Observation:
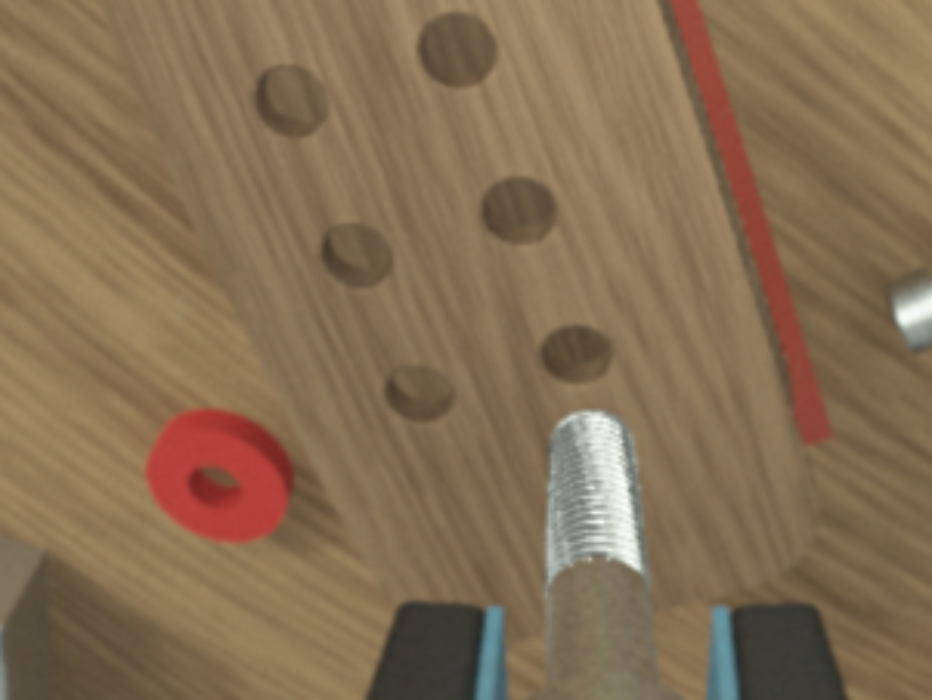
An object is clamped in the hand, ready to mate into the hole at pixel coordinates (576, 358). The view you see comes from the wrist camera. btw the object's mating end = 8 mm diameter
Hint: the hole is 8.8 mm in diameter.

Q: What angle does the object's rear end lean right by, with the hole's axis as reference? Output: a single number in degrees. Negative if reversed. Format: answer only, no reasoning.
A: 2
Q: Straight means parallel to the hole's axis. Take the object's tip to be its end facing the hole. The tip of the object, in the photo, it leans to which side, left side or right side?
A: left
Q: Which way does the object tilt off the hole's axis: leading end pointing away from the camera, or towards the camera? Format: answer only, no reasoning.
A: away
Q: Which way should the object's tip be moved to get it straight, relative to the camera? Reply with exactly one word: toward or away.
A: toward
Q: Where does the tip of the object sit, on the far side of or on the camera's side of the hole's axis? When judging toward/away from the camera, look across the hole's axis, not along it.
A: camera's side
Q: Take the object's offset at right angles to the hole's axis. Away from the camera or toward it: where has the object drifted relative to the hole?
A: Toward it
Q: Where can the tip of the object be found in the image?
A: (591, 444)
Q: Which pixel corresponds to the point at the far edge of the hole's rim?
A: (575, 387)
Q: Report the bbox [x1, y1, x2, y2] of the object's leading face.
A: [550, 409, 633, 479]
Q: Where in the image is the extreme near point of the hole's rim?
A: (577, 328)
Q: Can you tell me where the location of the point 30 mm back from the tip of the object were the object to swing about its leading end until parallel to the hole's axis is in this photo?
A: (585, 679)
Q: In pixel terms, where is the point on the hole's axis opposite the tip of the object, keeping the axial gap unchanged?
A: (566, 555)
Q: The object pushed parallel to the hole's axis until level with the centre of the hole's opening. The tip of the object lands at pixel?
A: (596, 259)
